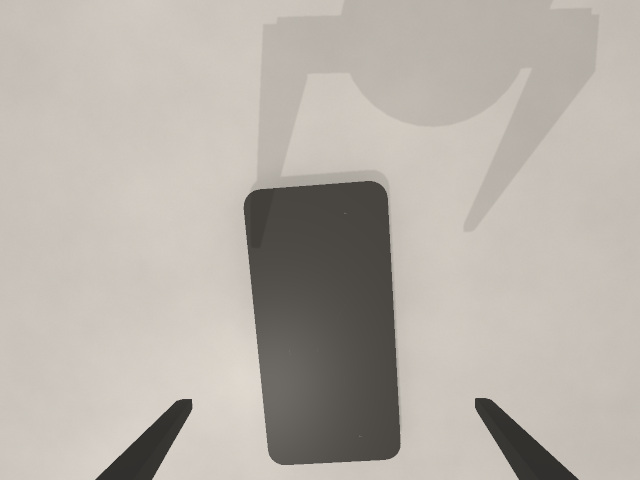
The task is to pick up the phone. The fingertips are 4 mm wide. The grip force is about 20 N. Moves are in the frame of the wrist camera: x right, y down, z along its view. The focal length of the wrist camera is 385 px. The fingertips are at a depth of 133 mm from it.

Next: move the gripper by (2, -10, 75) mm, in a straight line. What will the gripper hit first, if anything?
Nothing
